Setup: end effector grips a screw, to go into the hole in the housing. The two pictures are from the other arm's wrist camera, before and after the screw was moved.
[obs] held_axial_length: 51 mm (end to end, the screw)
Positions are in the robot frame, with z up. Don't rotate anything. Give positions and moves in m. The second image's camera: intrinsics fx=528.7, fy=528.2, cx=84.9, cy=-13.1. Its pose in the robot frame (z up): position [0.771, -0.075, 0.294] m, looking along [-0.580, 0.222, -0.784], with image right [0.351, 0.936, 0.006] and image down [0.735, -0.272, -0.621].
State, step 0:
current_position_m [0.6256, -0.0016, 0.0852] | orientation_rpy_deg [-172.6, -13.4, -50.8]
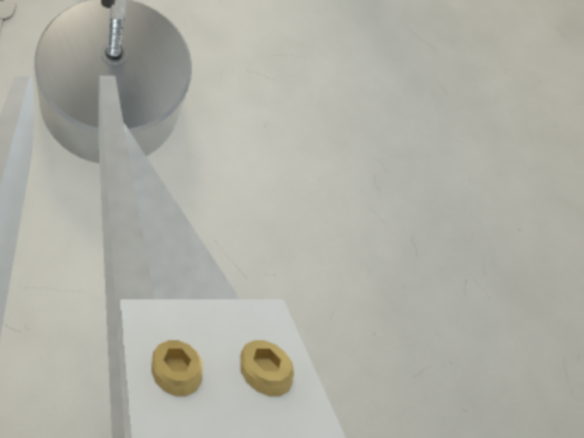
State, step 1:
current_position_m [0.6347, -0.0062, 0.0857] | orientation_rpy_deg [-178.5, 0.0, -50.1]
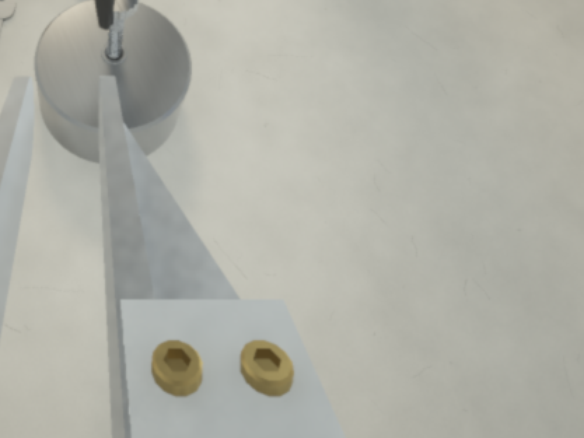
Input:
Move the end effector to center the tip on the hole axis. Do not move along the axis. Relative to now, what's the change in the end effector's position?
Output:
[0.0002, 0.0002, 0.0000]
